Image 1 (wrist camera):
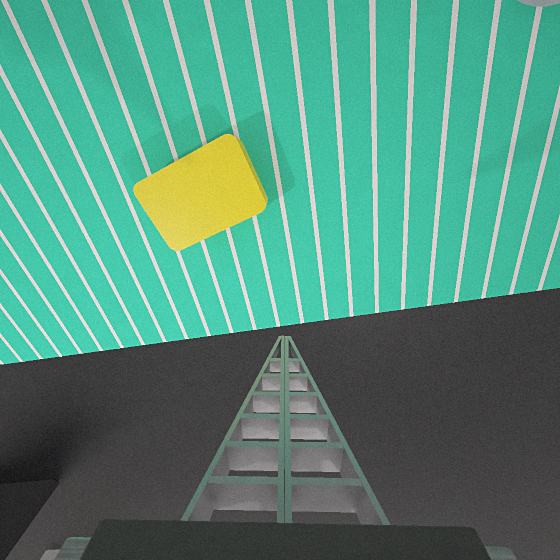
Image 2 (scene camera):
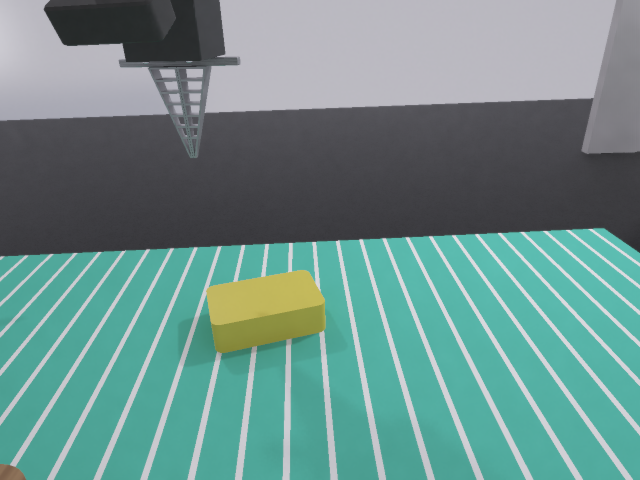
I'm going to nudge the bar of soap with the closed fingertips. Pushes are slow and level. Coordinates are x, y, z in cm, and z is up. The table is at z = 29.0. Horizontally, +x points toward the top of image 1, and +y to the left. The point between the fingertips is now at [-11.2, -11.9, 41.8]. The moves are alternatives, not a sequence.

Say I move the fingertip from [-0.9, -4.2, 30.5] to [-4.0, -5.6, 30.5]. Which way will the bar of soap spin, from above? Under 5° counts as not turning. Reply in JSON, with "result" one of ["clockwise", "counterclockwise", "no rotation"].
{"result": "clockwise"}

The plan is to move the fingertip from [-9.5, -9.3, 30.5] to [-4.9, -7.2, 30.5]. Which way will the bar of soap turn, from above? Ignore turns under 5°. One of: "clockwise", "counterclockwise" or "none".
counterclockwise

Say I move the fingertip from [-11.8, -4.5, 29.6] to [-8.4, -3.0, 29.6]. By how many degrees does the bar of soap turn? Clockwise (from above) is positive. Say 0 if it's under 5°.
15

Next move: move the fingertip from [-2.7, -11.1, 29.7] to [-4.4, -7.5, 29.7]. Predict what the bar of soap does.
It slides along with almost no turn.

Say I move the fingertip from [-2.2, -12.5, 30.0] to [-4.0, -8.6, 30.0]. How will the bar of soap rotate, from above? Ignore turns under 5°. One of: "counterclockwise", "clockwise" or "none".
none

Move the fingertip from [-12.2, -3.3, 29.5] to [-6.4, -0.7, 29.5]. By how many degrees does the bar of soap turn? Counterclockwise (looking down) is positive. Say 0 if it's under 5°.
-33

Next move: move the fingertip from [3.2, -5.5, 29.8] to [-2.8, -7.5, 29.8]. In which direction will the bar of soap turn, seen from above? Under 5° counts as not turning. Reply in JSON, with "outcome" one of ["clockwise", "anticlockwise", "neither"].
{"outcome": "clockwise"}

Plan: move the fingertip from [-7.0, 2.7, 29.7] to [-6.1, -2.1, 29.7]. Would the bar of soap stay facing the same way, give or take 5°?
Yes

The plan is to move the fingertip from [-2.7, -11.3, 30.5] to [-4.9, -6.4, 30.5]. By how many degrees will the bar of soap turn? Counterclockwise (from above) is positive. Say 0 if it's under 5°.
0

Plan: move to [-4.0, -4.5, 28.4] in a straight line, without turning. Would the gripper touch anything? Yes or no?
Yes
